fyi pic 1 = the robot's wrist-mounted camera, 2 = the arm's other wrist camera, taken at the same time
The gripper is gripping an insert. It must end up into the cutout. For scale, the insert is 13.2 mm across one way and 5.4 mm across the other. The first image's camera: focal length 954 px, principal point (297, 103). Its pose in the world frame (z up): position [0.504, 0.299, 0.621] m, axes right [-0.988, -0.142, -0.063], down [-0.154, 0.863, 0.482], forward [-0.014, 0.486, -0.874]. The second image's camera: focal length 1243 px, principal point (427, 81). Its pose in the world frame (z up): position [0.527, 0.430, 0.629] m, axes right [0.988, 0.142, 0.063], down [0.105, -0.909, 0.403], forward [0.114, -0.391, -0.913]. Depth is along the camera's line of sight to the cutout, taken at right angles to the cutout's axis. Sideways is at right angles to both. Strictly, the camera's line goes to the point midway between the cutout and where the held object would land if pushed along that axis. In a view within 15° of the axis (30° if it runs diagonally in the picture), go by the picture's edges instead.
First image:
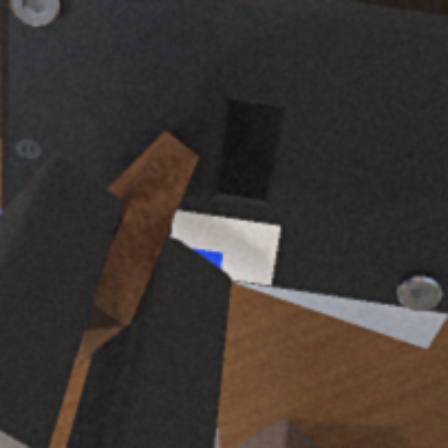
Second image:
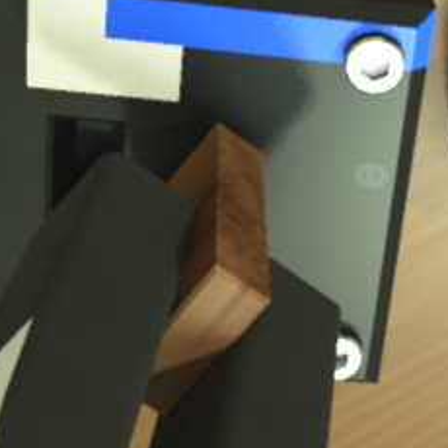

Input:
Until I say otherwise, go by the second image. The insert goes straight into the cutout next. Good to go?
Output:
Not yet. Swing the insert's rear end 3° to the left and 5° further from the camera, pivoting on its leading end. Roll it 33° anticlockwise, as seen from its rear end. Move the insert 11 mm to the left and 5 mm further from the camera. Then guide it straight in.
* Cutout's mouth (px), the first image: (247, 154)
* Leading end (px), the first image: (153, 170)
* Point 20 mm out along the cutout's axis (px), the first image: (227, 248)
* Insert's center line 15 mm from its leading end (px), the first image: (117, 246)
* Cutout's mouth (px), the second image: (84, 186)
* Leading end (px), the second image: (199, 184)
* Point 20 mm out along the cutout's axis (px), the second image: (40, 296)
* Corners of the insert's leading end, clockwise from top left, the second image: (218, 120), (261, 151), (180, 246), (136, 217)
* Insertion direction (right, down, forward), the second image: [-0.06, -0.40, 0.91]
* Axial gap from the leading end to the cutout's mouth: 3 mm
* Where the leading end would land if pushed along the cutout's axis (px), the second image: (201, 171)
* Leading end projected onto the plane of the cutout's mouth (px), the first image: (157, 159)
